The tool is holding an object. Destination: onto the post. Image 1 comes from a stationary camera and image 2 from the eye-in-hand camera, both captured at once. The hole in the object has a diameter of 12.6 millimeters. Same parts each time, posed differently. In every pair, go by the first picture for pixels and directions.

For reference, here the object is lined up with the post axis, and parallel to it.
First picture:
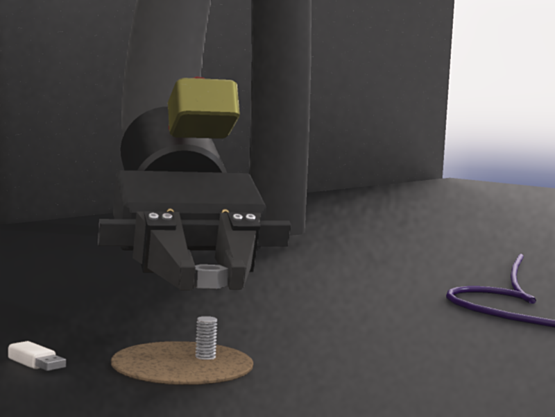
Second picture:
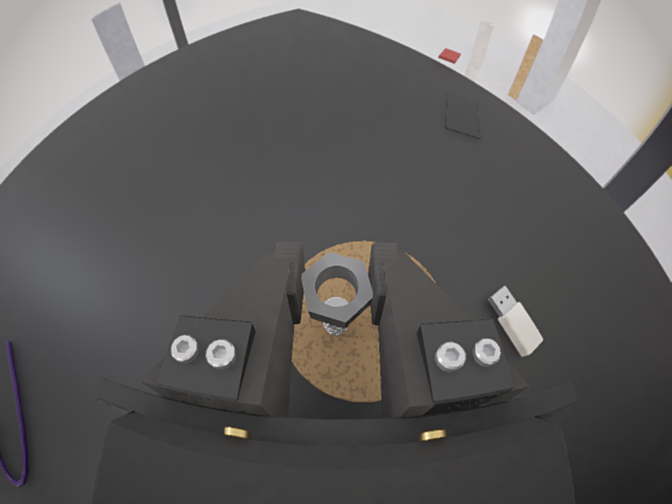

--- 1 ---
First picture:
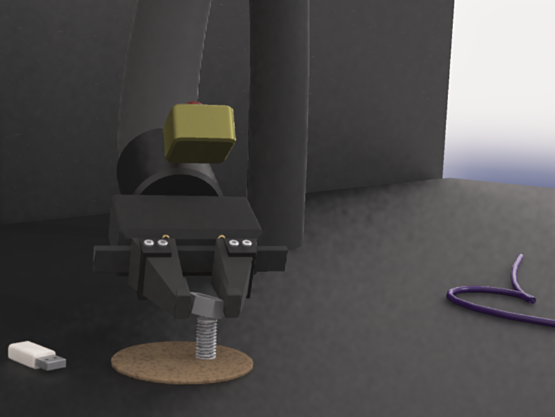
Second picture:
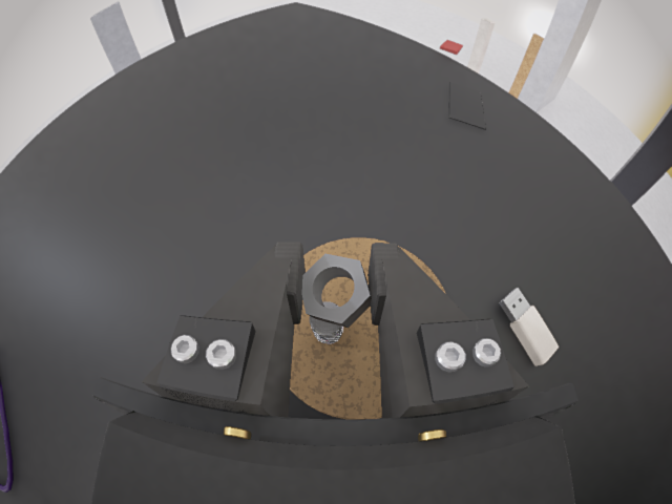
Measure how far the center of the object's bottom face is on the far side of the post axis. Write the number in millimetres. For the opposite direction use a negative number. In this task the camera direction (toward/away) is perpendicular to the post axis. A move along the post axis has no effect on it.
-7.4

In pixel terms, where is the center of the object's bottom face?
[202, 314]

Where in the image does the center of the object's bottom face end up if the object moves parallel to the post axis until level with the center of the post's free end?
[201, 321]

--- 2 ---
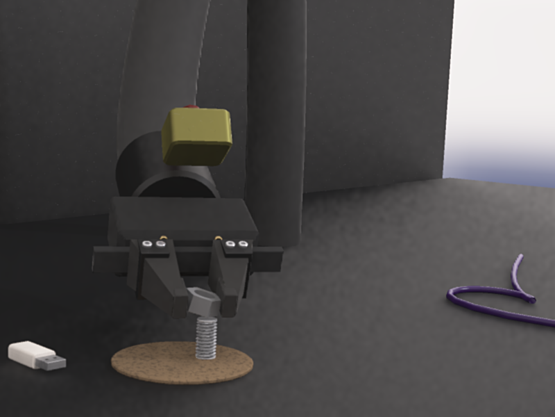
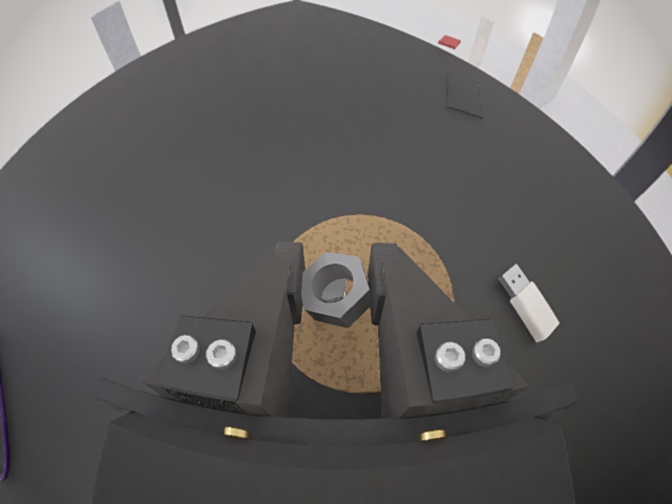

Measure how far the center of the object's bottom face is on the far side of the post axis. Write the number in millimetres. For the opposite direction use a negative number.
4.7

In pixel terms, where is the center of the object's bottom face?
[198, 310]

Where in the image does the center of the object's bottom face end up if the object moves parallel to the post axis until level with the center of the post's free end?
[198, 316]

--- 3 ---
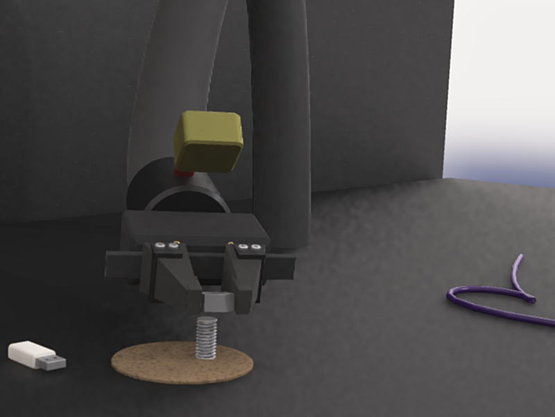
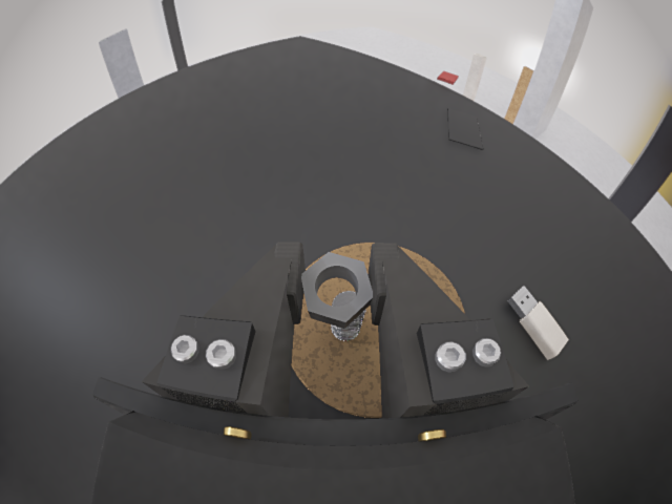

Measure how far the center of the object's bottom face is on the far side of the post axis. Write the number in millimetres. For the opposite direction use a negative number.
-0.4

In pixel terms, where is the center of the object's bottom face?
[215, 310]

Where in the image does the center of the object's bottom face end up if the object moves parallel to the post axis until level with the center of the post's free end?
[214, 319]
